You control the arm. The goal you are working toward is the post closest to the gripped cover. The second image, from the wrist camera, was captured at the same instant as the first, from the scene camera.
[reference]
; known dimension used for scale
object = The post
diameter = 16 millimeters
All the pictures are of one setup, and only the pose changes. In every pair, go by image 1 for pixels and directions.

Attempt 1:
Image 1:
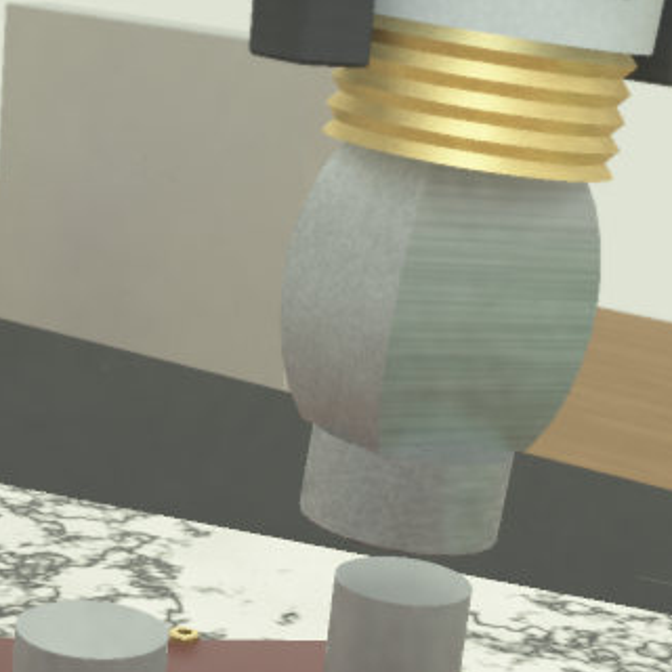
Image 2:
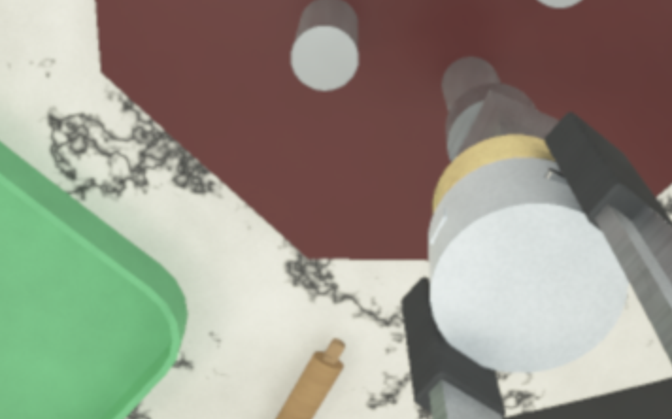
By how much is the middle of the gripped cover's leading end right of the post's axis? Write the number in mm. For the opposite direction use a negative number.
-1.5
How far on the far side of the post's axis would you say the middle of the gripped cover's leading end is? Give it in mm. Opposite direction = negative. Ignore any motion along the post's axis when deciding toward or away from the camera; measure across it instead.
-1.7
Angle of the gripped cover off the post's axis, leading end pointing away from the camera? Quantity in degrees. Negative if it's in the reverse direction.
-1.7
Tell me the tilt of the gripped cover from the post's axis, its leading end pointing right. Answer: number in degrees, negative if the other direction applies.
-3.2

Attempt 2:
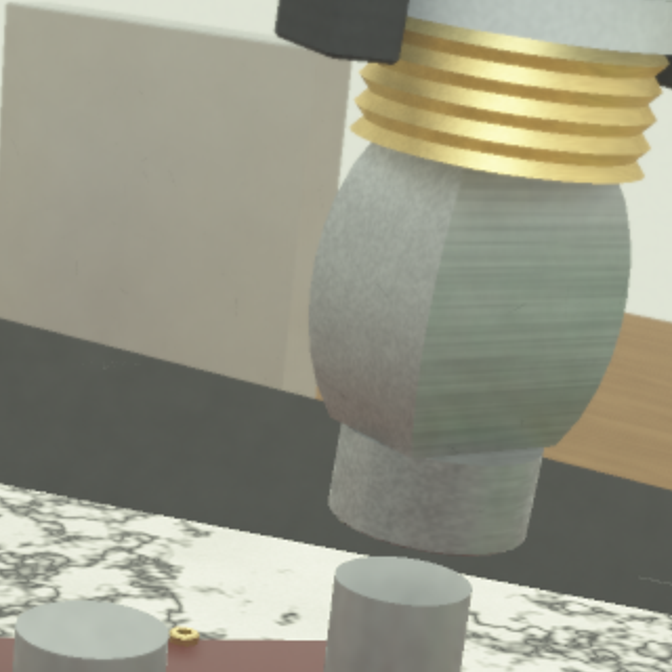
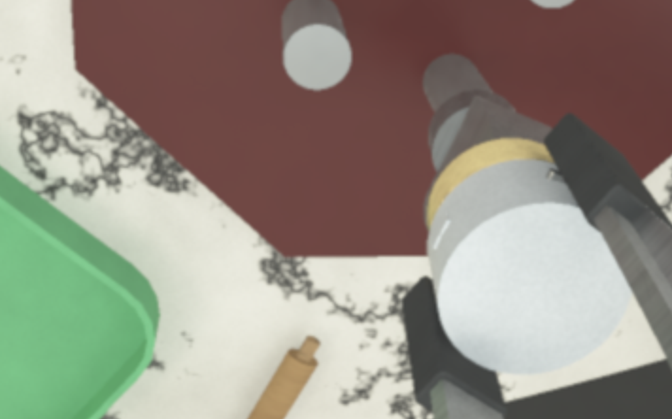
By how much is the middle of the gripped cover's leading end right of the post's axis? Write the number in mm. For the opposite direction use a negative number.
1.7
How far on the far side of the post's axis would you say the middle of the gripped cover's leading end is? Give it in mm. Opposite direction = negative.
-1.3
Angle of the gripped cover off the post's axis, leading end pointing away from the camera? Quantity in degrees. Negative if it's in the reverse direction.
0.8
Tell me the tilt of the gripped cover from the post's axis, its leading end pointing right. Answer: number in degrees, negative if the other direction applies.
-3.0

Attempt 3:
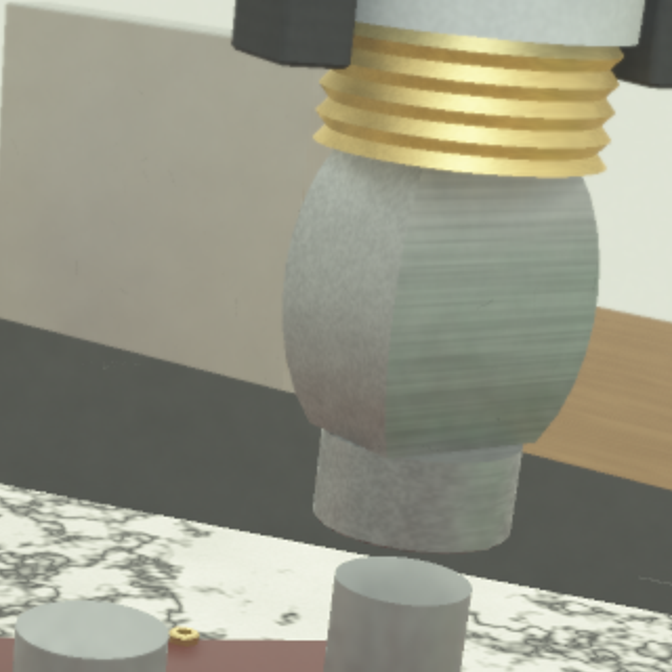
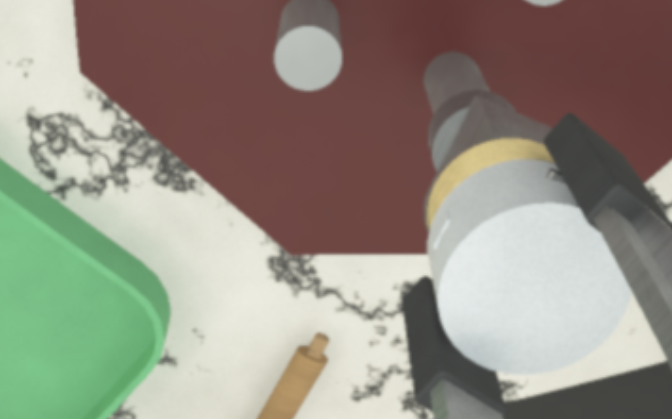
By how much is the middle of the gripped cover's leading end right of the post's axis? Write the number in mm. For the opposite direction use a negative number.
0.0
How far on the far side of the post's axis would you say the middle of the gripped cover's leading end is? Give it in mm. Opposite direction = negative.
0.0
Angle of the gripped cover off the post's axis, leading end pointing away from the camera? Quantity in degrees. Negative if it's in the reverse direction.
0.0
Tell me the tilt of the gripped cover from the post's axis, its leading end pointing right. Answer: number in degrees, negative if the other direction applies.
0.0
